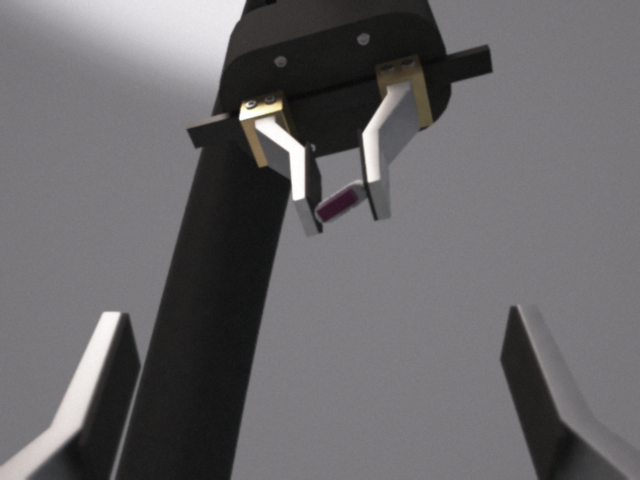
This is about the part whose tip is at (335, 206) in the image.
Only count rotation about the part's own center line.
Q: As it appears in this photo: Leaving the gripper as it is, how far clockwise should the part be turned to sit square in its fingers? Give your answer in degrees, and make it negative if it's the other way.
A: 20

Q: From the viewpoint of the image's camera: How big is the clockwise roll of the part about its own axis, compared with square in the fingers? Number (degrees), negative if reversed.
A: -20

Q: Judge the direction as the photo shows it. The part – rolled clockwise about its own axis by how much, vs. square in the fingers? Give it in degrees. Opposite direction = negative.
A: -20

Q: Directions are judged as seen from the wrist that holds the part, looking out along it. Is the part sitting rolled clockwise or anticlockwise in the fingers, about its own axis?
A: clockwise
